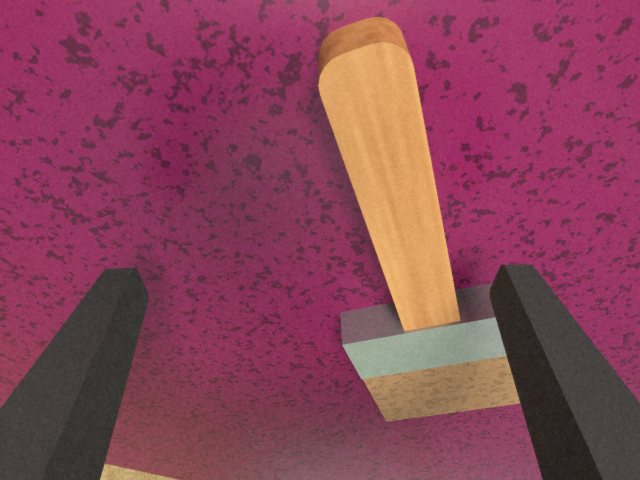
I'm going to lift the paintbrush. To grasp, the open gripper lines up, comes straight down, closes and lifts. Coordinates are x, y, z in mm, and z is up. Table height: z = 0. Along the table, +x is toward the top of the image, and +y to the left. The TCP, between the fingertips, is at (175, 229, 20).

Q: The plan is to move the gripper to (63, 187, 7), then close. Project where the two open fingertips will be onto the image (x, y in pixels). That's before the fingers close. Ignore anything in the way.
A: (314, 412) and (511, 410)

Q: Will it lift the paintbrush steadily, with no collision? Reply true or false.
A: false
